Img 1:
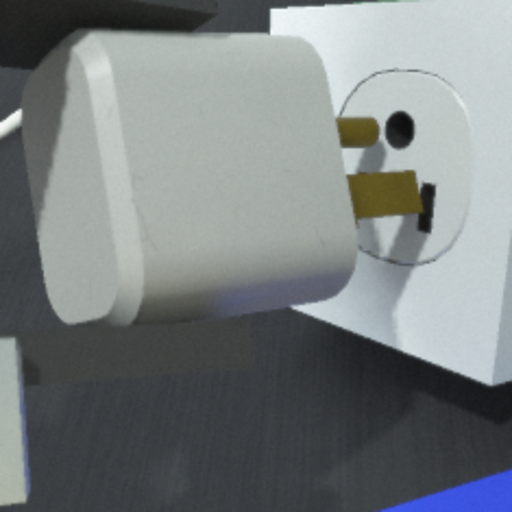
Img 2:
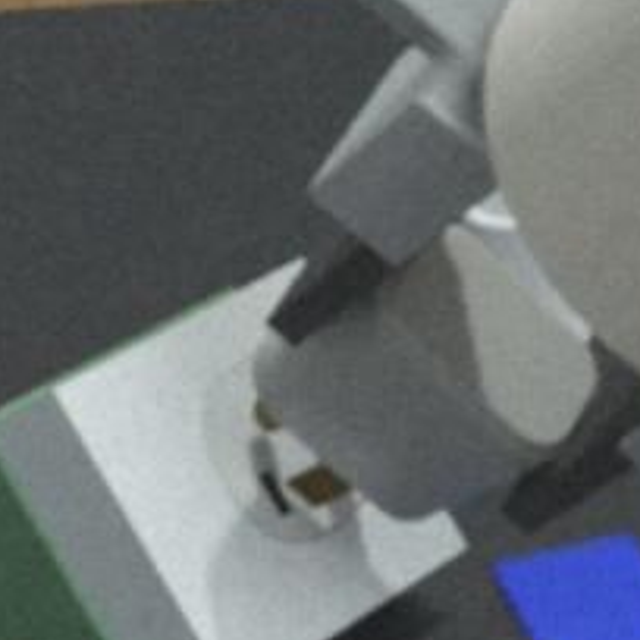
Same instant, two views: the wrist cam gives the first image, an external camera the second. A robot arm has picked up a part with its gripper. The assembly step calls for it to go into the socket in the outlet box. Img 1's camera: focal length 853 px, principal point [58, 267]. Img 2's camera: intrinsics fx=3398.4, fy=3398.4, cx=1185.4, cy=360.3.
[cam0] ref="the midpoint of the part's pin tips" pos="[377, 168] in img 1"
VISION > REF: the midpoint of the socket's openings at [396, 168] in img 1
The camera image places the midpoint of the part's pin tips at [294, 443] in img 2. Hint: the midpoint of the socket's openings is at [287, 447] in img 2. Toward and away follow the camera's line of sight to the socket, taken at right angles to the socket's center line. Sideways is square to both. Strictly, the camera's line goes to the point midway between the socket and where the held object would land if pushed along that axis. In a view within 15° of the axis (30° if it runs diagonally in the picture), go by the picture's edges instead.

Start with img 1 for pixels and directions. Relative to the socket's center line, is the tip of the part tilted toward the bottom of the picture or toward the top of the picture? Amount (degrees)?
down, 1.4°
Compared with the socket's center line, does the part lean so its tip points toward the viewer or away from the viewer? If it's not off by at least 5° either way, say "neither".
neither
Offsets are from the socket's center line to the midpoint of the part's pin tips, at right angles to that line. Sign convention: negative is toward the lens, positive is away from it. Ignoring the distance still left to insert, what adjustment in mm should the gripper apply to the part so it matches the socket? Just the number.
-0.8
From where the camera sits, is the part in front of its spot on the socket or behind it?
behind
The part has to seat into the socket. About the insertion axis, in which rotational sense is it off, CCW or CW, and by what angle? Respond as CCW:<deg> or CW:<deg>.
CCW:21.7
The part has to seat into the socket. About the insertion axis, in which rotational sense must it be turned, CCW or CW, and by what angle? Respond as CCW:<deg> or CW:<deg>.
CW:21.7
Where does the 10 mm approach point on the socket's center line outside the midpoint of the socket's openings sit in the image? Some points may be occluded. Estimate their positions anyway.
[347, 173]
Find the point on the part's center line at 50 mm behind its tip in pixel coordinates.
[93, 187]
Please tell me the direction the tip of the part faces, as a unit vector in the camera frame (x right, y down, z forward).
[0.89, -0.10, 0.44]
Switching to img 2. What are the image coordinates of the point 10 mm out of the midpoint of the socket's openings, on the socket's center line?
[323, 430]
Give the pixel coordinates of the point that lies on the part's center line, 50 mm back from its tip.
[481, 345]
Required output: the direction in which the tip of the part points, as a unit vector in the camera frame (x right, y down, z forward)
[-0.71, 0.30, 0.63]
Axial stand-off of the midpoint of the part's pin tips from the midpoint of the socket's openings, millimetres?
3.0 mm
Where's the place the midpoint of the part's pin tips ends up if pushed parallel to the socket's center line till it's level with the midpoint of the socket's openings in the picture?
[283, 448]
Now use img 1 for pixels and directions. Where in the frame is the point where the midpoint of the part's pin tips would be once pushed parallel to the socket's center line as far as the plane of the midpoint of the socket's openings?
[391, 167]
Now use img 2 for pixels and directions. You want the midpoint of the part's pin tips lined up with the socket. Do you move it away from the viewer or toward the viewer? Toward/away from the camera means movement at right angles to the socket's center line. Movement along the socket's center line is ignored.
away
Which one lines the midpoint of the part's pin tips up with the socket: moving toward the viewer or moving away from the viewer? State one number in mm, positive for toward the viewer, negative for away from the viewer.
-0.8
